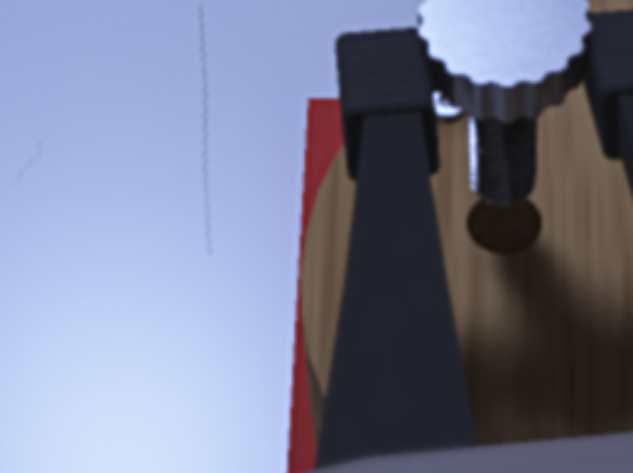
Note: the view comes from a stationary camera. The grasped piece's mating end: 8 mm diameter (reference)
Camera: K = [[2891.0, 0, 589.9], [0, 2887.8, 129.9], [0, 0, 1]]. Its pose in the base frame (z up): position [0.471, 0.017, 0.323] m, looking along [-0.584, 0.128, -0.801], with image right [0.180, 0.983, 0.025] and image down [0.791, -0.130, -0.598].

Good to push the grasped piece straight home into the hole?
Yes. It's lined up and straight, so slide it straight in.

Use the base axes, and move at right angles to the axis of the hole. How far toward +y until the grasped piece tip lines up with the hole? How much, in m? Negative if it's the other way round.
0.0001

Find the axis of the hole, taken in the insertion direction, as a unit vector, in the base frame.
[0.00, 0.00, -1.00]

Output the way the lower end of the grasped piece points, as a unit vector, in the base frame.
[0.00, 0.00, -1.00]
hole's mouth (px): [504, 223]
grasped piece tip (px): [504, 180]
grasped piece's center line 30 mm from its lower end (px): [504, 23]
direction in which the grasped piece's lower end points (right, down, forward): [-0.02, 0.60, 0.80]
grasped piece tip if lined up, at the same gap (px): [504, 180]
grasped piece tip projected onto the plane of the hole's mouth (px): [504, 223]
